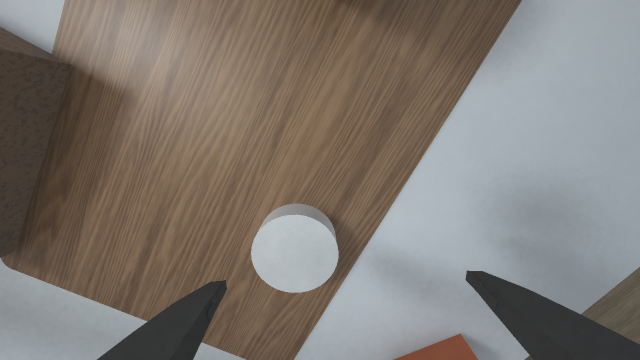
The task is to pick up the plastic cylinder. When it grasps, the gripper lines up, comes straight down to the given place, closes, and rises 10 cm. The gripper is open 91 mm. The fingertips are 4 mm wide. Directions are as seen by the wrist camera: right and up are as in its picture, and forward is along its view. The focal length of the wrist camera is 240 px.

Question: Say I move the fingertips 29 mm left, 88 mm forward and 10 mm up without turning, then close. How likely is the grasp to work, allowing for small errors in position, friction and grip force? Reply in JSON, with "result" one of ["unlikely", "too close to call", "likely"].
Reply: {"result": "too close to call"}

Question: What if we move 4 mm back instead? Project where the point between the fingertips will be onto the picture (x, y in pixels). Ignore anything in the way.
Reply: [348, 284]

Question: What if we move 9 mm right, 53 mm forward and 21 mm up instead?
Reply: [352, 208]
